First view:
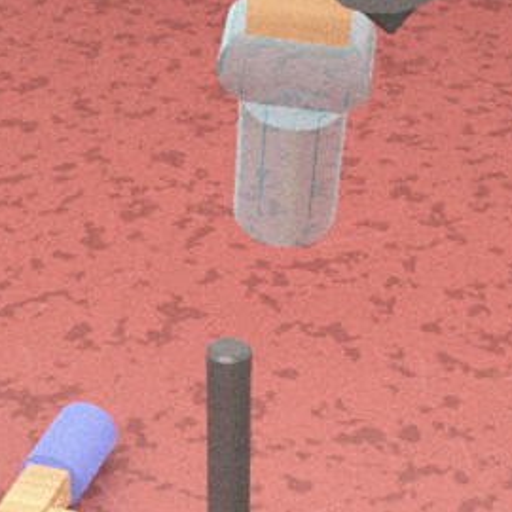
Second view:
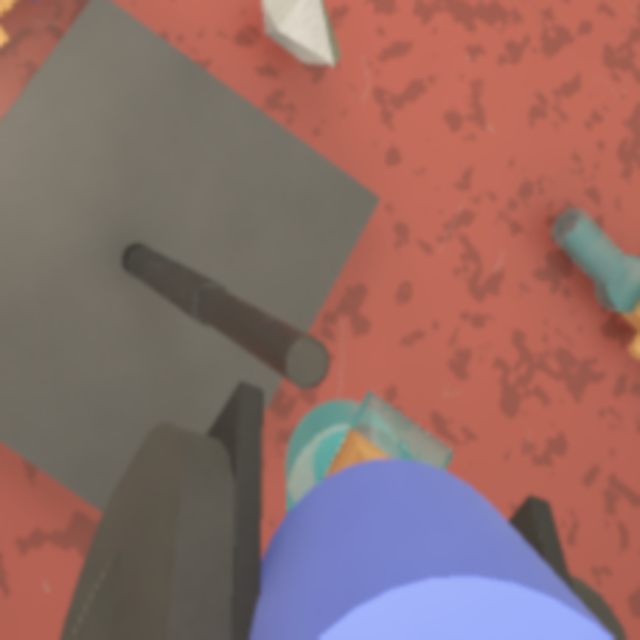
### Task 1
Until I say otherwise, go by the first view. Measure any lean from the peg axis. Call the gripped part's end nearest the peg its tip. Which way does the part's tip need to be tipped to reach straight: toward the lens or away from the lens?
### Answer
Toward the lens, by 17.8°.
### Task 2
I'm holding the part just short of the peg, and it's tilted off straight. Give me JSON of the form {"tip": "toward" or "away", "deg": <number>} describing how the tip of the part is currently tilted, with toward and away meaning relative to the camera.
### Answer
{"tip": "away", "deg": 17.8}
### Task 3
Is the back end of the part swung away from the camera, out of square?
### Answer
No
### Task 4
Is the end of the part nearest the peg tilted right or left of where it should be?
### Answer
left
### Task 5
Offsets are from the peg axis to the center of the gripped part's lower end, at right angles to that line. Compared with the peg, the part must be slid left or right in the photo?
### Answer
Left
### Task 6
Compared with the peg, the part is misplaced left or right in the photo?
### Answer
Right
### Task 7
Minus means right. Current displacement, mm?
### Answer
-8.0 mm
